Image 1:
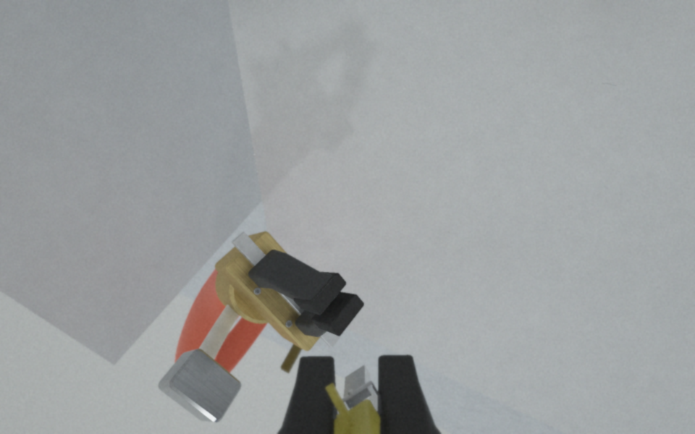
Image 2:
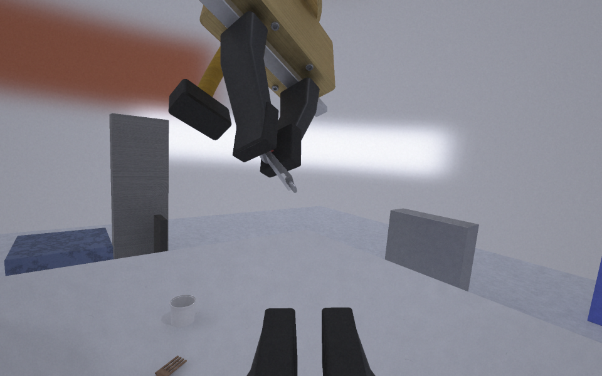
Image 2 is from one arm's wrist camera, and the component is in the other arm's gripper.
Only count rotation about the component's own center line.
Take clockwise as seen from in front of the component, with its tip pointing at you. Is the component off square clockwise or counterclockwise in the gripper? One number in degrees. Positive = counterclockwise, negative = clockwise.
-30
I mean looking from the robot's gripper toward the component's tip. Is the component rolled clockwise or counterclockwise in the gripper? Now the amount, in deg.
Counterclockwise, 30°
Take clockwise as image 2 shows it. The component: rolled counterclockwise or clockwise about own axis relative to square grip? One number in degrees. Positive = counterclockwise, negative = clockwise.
-30
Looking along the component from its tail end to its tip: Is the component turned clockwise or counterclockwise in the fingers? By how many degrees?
Counterclockwise, 30°
